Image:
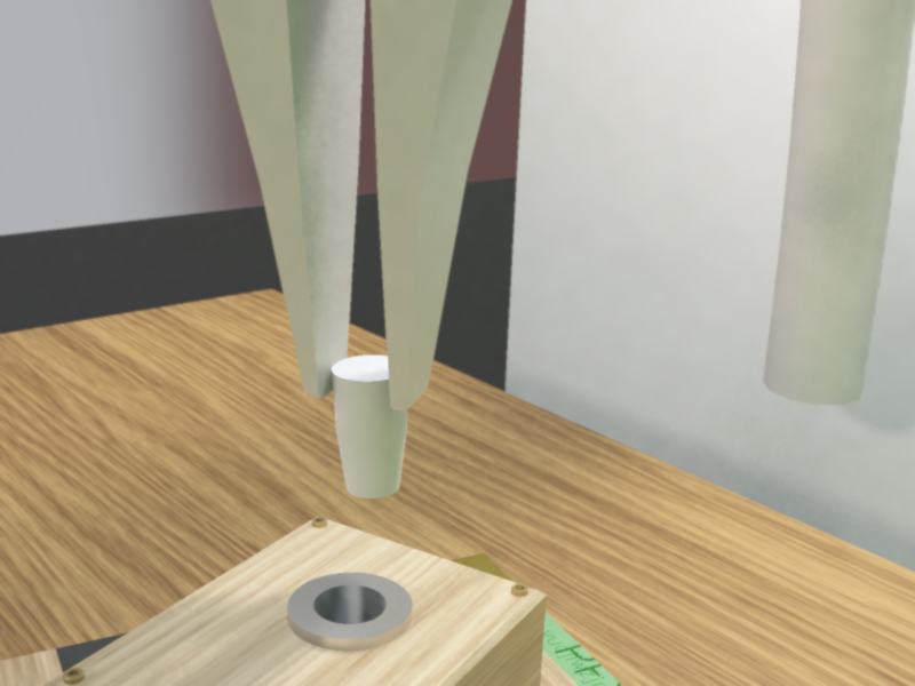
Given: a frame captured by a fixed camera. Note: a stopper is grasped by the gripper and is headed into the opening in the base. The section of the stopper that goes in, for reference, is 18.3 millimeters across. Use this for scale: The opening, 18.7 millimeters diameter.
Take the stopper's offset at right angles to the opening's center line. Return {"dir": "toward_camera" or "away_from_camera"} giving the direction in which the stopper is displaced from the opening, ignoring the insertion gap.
{"dir": "away_from_camera"}

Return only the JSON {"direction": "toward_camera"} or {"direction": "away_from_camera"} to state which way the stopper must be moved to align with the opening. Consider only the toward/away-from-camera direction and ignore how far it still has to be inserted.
{"direction": "toward_camera"}

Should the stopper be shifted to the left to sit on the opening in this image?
Yes

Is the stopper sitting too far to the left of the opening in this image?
No

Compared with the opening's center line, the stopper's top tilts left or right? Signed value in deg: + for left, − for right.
2.1
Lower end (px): (373, 486)
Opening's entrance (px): (350, 604)
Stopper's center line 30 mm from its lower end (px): (370, 379)
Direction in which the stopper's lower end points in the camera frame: [0.00, 0.95, 0.32]
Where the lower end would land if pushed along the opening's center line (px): (371, 573)
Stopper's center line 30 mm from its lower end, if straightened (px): (374, 379)
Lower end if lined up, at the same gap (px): (350, 513)
